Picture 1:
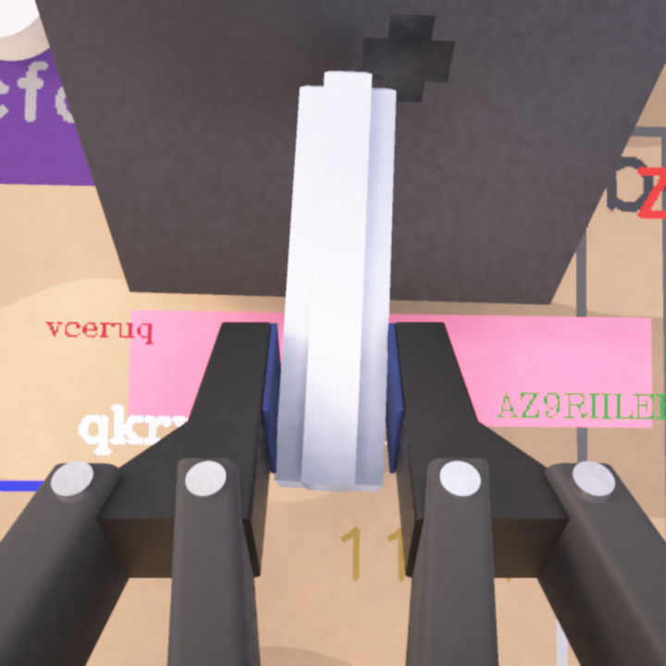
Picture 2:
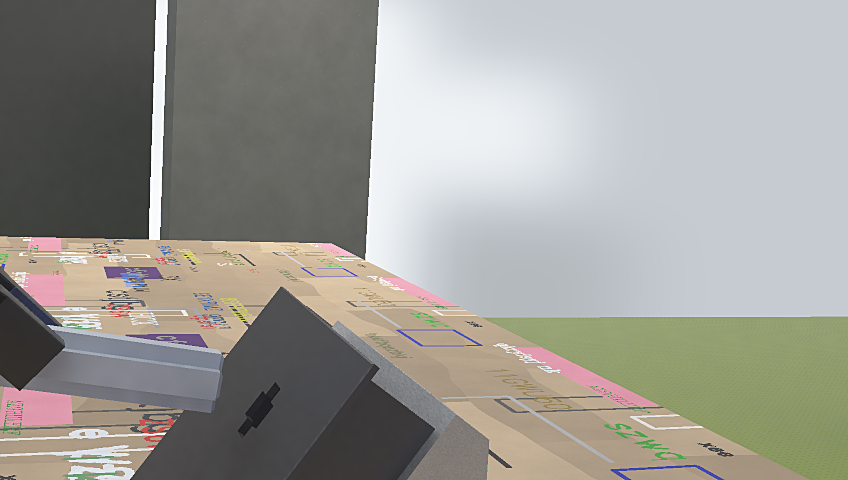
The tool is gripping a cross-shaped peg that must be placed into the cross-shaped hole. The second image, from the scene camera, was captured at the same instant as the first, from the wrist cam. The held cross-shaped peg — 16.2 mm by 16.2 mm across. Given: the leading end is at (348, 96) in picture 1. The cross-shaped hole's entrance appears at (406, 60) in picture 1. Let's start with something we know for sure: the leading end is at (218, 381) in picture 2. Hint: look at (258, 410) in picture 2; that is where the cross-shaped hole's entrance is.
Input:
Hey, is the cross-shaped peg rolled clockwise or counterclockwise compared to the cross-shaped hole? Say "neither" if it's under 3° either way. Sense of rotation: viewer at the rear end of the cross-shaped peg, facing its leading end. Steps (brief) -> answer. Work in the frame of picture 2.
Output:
Across its leading end, its midline runs from (213, 406) to (222, 355)
Matched to the cross-shaped hole, that would run from (213, 406) to (223, 356)
So it's rolled about 2° counterclockwise
So: neither

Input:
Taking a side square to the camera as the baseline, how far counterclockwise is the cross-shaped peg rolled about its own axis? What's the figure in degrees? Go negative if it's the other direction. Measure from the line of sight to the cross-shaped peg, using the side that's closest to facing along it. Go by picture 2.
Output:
-10

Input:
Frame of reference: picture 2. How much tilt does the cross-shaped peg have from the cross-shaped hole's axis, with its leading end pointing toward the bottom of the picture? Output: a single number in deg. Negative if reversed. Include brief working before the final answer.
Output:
Leading end at (218, 381)
30 mm back along its center line: (105, 366)
If it were straight, that would be at (128, 317)
The difference has a component of 53.1 px toward the bottom of the picture
At about 3.88 px/mm, that's 53.1 / 3.88 = 13.7 mm
Its rear end leans asin(13.7 / 30) = 27° that way, so its leading end points toward the top of the picture
So: -27

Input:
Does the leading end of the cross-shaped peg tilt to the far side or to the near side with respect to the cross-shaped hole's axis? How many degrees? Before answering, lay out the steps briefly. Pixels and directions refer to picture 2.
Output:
If it were straight, the cross-shaped peg would be seen about 76° from end-on
It's seen about 82° from end-on
Its rear end leans 82 - 76 = 6° to the far side, so its leading end points to the near side
So: near side, 6°

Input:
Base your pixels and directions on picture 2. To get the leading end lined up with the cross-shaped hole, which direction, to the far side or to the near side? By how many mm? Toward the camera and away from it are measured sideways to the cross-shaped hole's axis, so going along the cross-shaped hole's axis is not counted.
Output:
near side, 11.0 mm

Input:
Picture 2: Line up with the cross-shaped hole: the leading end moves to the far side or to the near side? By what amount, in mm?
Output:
near side, 11.0 mm
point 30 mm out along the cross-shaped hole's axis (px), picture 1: (420, 157)
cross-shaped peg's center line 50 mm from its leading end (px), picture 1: (333, 380)
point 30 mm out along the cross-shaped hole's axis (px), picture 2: (168, 345)
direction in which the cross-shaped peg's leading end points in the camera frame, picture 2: [0.94, 0.17, 0.30]
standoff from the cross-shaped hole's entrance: 10.9 mm
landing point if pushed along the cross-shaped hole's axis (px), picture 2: (249, 403)
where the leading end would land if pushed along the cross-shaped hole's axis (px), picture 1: (347, 65)

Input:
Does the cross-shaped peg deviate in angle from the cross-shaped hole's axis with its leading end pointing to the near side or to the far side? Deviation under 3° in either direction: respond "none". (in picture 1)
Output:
near side
